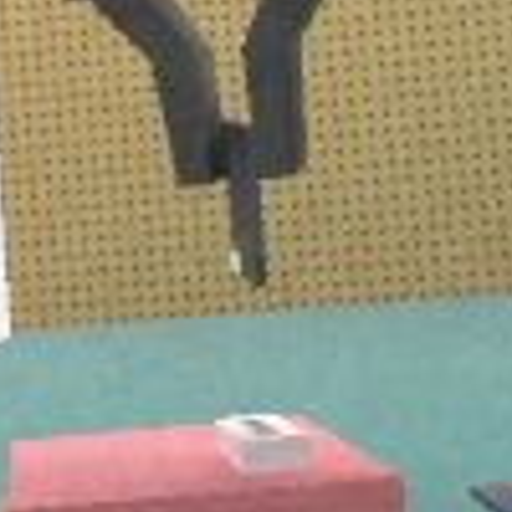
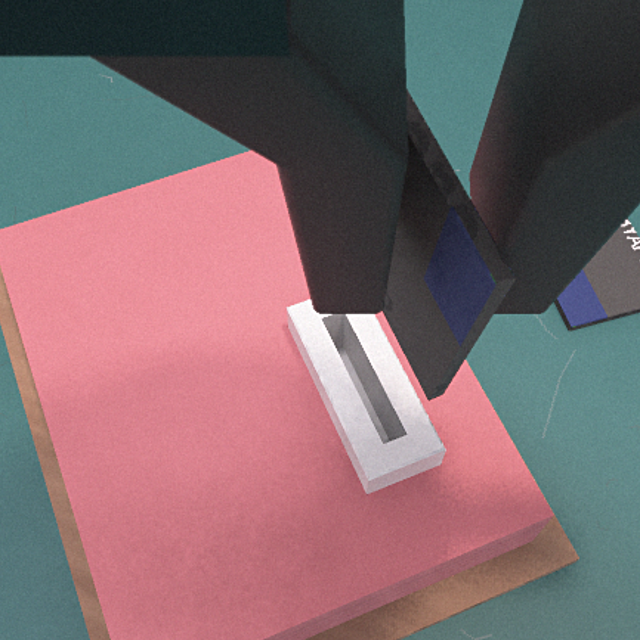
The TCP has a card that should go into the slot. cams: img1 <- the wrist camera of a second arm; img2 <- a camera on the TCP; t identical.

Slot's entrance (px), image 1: (259, 426)
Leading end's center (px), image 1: (248, 277)
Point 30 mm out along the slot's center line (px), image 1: (246, 283)
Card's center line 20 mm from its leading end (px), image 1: (241, 180)
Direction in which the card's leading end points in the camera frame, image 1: [0.08, 0.99, 0.07]
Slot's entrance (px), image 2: (362, 374)
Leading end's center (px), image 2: (393, 317)
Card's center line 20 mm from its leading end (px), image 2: (419, 238)
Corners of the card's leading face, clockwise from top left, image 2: (346, 243), (360, 238), (442, 395), (428, 401)
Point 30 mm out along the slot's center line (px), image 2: (370, 268)
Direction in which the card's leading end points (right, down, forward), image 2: [-0.06, 0.29, 0.95]
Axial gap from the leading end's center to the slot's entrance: 31 mm
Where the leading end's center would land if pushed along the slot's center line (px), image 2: (380, 420)
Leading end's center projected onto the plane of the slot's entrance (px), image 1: (263, 432)
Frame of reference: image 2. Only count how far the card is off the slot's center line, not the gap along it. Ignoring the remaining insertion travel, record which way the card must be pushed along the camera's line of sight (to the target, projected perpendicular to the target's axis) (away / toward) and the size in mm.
Away, 8 mm
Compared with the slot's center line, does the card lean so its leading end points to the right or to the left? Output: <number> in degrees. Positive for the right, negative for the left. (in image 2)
-4
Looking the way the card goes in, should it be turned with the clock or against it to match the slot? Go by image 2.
With it
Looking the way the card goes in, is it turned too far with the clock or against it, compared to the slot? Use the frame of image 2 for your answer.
Against it
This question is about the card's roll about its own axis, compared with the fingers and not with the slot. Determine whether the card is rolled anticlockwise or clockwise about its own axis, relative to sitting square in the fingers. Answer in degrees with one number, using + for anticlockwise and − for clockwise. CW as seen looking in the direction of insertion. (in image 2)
25
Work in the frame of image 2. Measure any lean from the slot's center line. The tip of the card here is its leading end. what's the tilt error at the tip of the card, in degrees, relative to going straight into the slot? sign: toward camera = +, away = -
-8°
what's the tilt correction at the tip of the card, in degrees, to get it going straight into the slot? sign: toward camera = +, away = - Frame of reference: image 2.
+8°
